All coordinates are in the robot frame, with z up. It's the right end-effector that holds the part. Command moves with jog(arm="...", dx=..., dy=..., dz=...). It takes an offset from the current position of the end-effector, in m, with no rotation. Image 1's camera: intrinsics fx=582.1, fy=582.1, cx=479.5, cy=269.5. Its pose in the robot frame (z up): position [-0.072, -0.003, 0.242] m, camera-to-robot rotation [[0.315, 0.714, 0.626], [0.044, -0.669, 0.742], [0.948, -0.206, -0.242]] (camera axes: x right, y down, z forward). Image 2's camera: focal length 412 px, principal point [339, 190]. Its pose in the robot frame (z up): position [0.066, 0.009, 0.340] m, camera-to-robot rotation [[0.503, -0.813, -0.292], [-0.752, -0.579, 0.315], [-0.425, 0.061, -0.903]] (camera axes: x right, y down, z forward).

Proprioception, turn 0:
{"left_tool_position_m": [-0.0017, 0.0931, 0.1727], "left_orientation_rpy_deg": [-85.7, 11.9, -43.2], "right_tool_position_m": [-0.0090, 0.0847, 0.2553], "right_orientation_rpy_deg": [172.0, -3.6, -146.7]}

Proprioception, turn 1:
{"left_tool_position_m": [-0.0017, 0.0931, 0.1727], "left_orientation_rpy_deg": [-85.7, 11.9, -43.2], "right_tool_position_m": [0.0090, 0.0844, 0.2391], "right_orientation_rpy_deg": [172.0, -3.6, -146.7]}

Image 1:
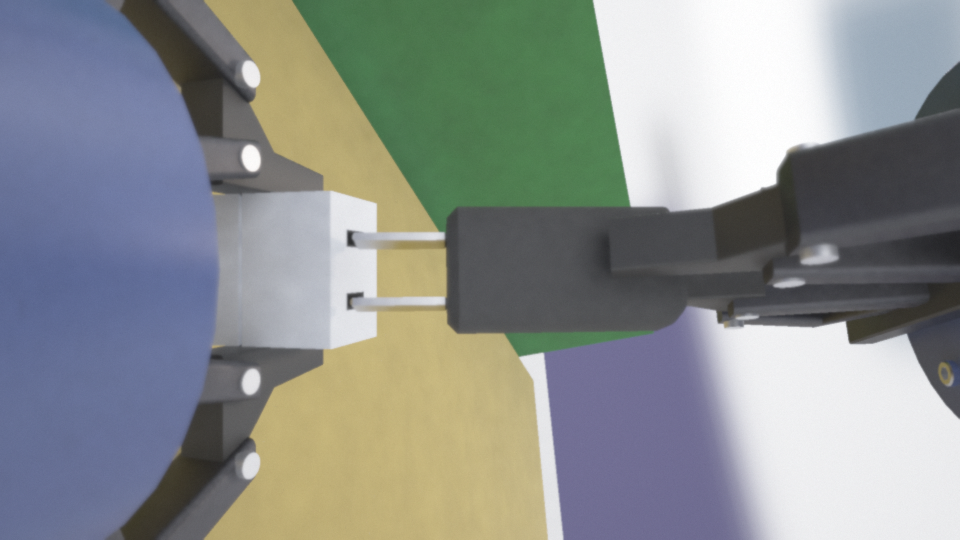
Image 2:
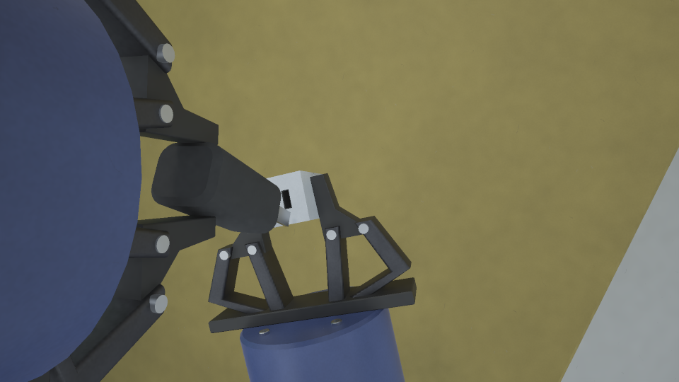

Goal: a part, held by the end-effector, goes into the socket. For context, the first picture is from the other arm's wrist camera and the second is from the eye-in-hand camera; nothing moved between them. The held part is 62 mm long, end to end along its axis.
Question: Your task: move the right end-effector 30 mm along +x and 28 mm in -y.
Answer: jog(arm="right", dx=0.0300, dy=-0.0280, dz=0.0000)
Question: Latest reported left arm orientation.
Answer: [-85.7, 11.9, -43.2]
